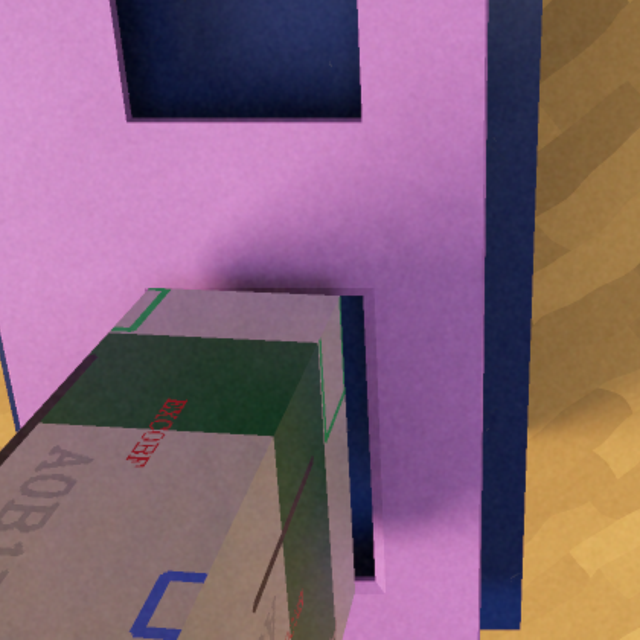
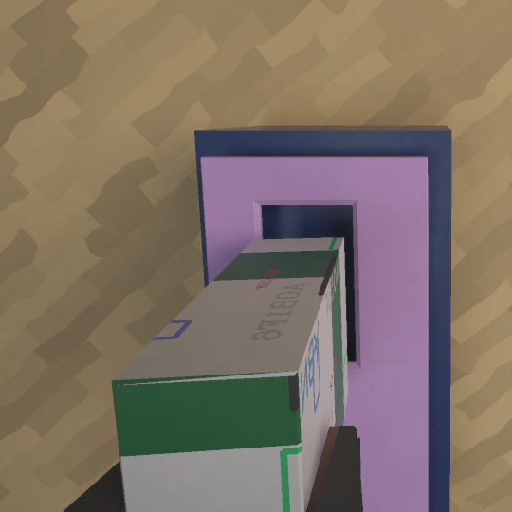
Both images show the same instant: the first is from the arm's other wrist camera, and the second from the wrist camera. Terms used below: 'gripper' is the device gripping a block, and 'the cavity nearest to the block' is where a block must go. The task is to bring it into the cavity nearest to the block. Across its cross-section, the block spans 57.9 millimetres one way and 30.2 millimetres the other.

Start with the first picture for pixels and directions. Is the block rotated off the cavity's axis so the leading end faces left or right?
right
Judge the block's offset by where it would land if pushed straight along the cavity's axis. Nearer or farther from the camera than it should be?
nearer
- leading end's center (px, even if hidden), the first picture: (259, 446)
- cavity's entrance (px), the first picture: (274, 452)
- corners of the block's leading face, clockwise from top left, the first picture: (154, 289), (337, 297), (352, 586), (192, 575)
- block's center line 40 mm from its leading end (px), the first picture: (169, 630)
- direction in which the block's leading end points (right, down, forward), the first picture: [0.09, -0.37, 0.92]
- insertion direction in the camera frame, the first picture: [0.00, -0.39, 0.92]
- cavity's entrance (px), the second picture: (308, 286)
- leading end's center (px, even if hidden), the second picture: (303, 316)
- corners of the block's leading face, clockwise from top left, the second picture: (256, 240), (342, 238), (346, 388), (265, 393)
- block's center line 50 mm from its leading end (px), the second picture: (265, 409)
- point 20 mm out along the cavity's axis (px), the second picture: (291, 309)
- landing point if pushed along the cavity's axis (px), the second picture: (309, 306)
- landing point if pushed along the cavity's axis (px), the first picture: (269, 416)
